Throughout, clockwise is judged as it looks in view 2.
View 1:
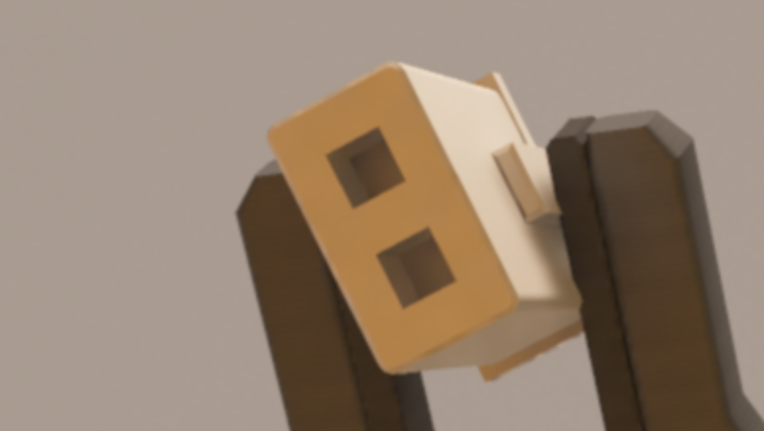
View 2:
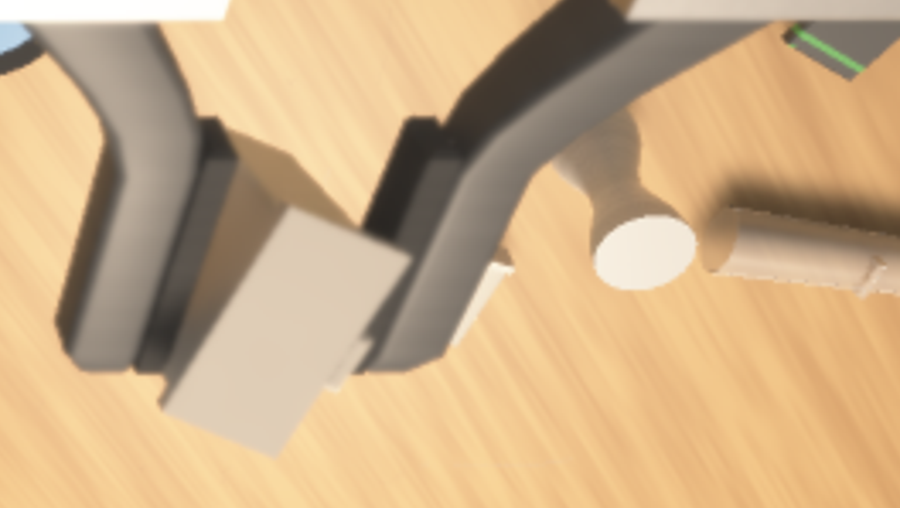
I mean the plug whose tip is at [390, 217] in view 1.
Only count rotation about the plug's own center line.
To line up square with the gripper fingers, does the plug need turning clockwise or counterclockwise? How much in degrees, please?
21.0° counterclockwise

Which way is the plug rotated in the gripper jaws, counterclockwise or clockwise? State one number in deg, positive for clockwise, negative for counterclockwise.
21.0
